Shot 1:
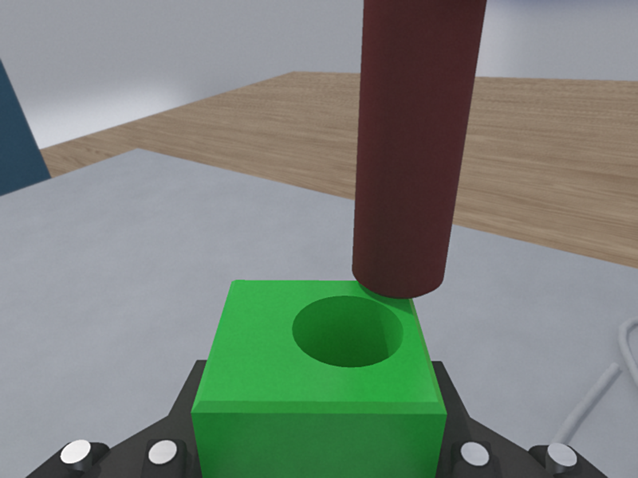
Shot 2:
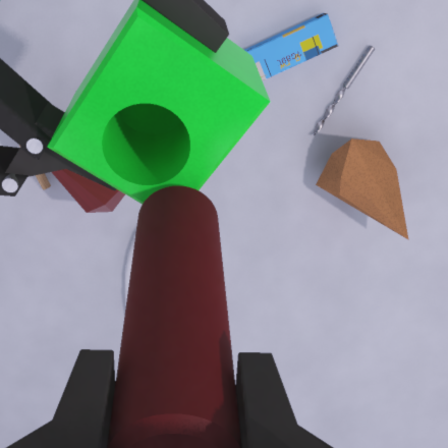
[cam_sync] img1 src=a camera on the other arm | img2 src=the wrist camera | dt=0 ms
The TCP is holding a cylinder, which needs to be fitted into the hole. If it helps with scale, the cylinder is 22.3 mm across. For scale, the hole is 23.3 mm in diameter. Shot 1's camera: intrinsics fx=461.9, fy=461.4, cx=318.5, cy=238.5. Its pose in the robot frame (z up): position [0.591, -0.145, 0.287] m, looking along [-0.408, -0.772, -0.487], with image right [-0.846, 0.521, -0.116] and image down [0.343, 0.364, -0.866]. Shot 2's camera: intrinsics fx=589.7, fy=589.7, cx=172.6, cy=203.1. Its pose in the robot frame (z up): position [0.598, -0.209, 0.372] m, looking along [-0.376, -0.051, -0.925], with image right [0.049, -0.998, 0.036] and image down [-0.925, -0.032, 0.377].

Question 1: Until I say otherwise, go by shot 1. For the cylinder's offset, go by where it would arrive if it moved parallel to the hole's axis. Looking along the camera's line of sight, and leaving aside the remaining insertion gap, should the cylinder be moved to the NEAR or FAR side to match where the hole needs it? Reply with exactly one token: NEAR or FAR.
NEAR
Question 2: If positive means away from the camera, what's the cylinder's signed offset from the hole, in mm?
+21 mm
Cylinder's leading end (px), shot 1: (396, 277)
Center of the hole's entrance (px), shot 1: (347, 327)
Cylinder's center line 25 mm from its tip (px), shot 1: (405, 182)
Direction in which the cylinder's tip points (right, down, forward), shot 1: [0.00, 0.88, 0.47]
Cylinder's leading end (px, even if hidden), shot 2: (178, 217)
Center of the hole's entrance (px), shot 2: (146, 145)
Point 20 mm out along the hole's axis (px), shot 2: (141, 179)
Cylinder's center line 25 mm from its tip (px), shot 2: (177, 269)
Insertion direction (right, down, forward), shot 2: [0.02, -0.48, 0.88]
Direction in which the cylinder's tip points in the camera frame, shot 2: [0.02, -0.48, 0.88]
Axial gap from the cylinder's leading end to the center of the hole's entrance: 0 mm
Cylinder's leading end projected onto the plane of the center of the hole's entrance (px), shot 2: (178, 217)
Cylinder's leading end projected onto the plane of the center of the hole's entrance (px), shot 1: (396, 278)
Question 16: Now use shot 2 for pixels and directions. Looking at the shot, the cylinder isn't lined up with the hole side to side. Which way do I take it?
Left
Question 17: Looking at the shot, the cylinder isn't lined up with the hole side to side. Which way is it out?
Right
